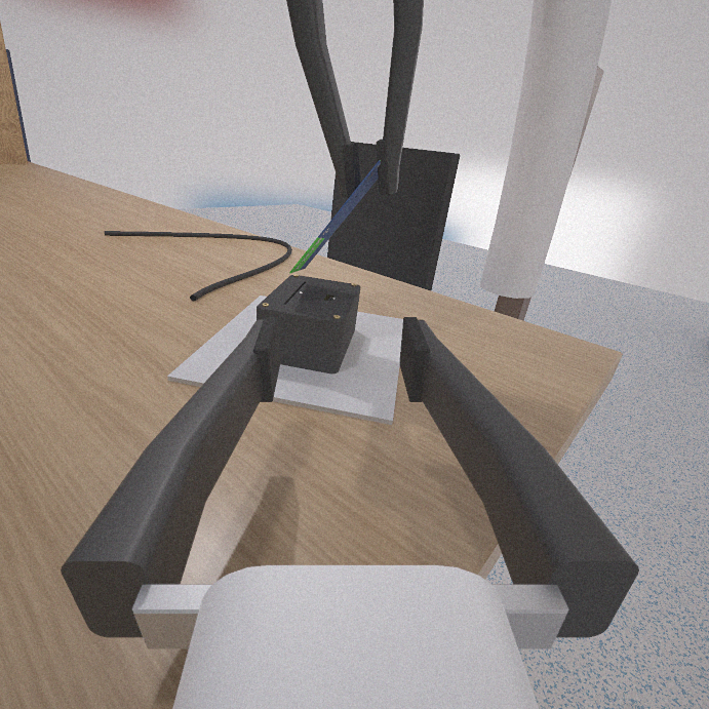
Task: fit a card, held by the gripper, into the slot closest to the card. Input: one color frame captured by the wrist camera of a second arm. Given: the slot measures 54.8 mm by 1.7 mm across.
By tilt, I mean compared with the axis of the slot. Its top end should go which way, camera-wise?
Toward the camera.

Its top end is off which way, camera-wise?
Away from the camera.

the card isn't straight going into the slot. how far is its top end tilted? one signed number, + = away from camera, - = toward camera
+4°

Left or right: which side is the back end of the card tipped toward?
Right
